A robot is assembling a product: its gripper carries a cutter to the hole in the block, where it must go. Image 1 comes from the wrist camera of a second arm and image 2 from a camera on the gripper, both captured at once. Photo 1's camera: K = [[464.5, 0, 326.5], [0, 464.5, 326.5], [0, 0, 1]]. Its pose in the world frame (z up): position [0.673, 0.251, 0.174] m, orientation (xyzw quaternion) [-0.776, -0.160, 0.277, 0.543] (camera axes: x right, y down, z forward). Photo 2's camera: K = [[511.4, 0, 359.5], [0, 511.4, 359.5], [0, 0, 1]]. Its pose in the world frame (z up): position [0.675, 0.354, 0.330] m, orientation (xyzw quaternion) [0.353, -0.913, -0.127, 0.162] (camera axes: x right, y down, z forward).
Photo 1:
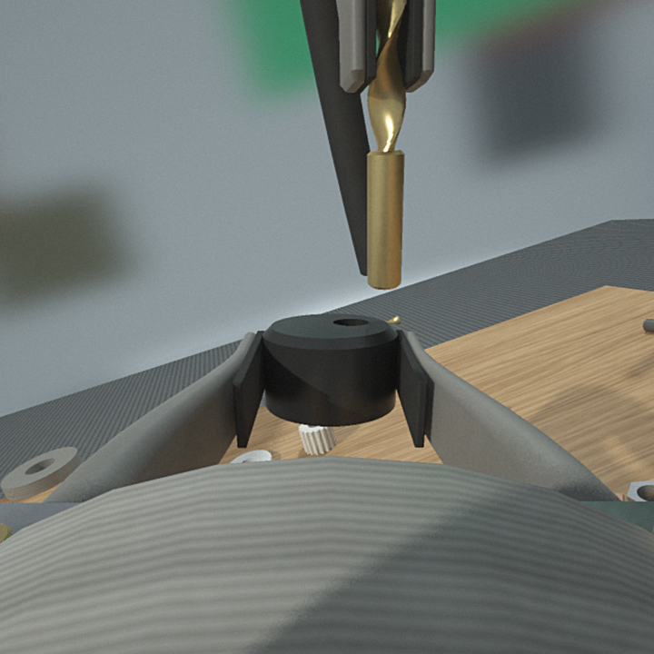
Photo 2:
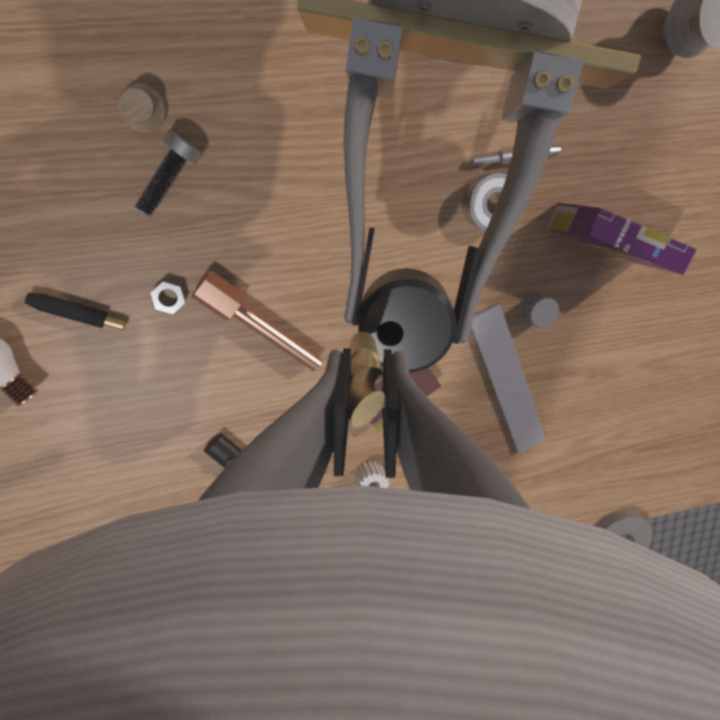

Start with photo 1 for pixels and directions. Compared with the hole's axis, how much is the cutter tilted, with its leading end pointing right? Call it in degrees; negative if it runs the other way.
1
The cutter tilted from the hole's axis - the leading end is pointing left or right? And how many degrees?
1 degree right
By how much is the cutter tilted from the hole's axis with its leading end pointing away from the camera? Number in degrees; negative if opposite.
11
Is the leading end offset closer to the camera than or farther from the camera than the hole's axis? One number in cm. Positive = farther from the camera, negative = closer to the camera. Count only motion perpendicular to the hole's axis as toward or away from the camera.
0.37
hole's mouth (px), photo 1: (350, 322)
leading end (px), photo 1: (384, 285)
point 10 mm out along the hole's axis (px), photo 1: (351, 289)
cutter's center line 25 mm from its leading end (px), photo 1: (385, 202)
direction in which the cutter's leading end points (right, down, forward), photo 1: [0.03, 0.92, 0.39]
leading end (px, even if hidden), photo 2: (362, 344)
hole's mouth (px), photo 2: (390, 333)
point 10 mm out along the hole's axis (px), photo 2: (390, 341)
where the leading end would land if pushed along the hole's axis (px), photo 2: (364, 335)
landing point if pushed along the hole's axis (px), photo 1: (383, 320)
